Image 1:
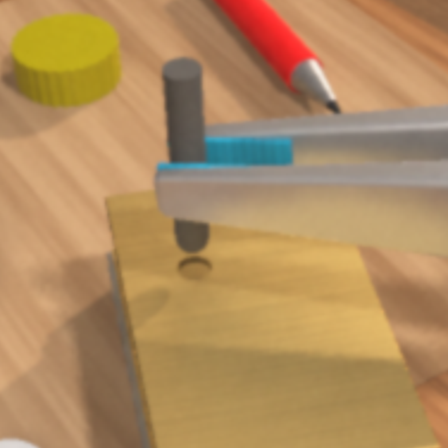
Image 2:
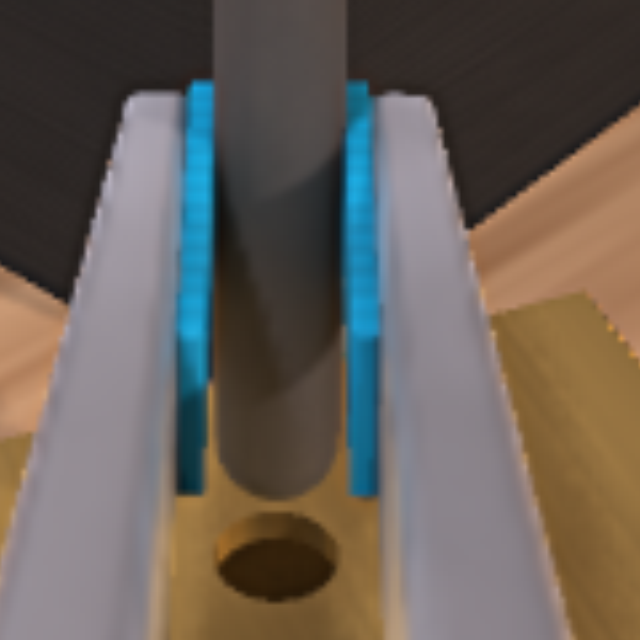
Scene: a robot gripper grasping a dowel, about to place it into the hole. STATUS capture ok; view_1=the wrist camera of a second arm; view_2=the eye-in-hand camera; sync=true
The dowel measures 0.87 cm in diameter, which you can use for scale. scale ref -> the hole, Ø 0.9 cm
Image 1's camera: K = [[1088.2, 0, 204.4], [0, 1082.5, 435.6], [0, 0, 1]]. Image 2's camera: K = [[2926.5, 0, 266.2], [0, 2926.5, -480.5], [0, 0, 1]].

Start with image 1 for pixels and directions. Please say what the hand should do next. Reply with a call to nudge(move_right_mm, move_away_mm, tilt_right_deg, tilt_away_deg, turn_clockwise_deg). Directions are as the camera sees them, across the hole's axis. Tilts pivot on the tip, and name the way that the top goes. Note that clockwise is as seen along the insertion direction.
nudge(0.1, 0.0, 0, 0, 0)
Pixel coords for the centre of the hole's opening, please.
(194, 267)
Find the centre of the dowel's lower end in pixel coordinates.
(192, 249)
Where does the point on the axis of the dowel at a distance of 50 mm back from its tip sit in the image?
(182, 73)
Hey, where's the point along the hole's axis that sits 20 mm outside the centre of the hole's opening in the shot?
(190, 206)
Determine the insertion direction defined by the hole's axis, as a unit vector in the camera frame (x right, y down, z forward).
[0.04, 0.63, 0.78]
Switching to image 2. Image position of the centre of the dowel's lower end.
(276, 484)
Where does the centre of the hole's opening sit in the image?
(276, 555)
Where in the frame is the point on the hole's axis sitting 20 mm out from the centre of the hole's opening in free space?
(277, 324)
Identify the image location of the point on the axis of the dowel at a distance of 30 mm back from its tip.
(279, 121)
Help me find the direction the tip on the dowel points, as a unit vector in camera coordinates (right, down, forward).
[0.00, 0.92, 0.39]
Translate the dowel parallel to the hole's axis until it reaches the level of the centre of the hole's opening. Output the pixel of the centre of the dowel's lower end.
(276, 554)
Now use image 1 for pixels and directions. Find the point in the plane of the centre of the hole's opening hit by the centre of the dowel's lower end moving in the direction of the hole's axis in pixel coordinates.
(194, 267)
